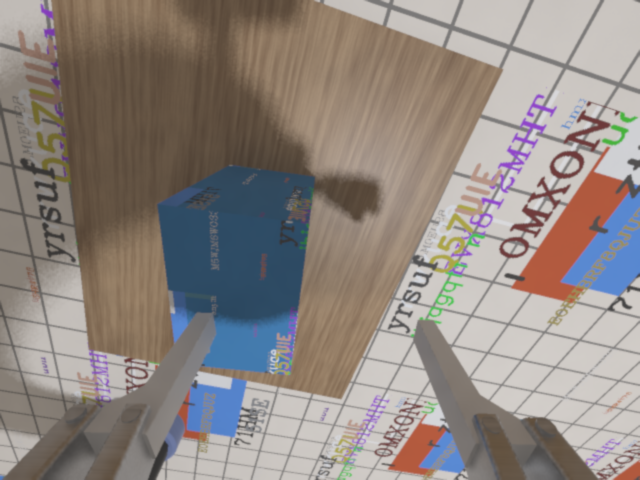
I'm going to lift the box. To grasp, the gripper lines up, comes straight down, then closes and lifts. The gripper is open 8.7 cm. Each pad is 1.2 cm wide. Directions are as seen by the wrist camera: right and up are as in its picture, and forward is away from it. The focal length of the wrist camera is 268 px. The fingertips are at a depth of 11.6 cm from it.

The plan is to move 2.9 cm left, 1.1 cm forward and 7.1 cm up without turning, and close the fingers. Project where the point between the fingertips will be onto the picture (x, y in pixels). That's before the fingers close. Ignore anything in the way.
[254, 169]

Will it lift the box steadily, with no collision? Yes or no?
No

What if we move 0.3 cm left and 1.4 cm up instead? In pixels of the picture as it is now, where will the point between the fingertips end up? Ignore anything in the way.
[308, 294]

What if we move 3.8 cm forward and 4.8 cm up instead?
[316, 222]
